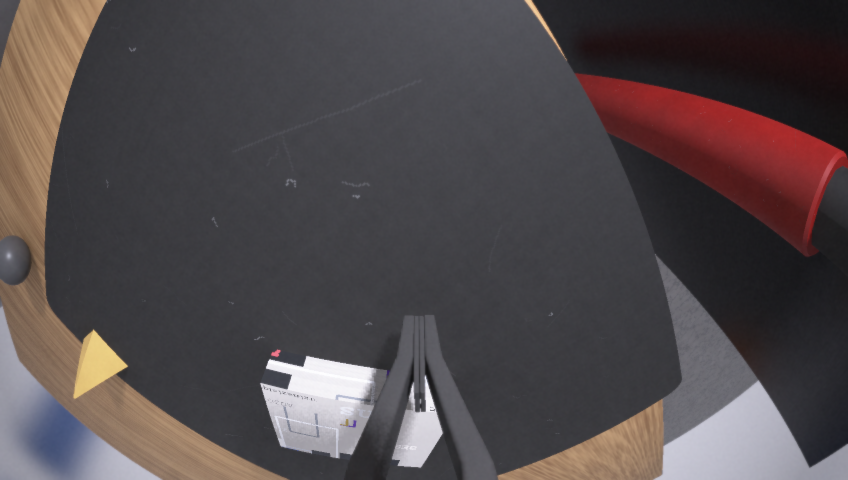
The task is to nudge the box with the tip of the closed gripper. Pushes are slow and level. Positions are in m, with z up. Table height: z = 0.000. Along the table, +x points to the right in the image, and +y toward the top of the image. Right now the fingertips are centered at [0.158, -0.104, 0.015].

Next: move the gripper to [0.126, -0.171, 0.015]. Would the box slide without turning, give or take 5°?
Yes
